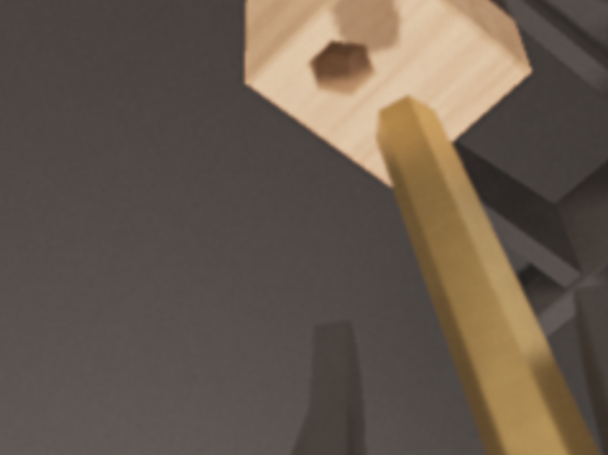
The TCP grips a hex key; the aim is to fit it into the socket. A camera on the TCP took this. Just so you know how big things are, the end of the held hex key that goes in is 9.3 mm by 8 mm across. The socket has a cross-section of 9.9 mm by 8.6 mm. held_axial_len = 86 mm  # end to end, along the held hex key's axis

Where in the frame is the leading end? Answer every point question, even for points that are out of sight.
(404, 123)
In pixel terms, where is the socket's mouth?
(341, 68)
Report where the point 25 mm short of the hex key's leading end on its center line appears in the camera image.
(440, 210)
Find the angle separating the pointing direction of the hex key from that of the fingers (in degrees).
10
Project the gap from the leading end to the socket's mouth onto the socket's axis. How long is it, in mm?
12 mm
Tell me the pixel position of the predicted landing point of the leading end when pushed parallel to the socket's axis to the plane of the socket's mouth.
(396, 77)
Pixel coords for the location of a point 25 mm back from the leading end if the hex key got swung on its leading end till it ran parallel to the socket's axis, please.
(424, 239)
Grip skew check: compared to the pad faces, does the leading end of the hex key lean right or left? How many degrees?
8° left
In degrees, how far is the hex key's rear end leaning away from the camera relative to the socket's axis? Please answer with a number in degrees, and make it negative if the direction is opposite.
-9
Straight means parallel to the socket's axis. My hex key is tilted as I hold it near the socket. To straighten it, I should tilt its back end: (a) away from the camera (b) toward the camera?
a
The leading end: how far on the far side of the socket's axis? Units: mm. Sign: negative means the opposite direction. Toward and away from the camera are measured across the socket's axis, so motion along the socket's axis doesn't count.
+3
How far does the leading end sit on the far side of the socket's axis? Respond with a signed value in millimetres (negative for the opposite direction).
+3
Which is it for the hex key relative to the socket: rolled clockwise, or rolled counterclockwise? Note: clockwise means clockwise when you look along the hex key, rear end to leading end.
Clockwise
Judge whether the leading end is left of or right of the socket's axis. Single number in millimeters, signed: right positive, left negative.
+8
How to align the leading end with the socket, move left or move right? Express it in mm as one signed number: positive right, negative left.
-8
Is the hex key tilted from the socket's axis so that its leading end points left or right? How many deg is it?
5° left
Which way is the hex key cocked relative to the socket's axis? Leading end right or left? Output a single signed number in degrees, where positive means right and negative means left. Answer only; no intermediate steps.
-5
